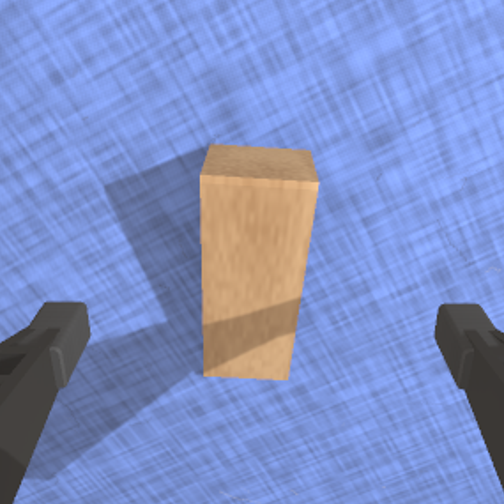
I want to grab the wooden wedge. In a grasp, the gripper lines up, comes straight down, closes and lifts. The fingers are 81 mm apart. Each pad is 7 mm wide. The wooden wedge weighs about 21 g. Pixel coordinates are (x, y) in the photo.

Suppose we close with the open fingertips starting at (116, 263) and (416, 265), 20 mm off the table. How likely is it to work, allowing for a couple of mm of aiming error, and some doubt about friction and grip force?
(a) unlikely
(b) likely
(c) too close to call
c
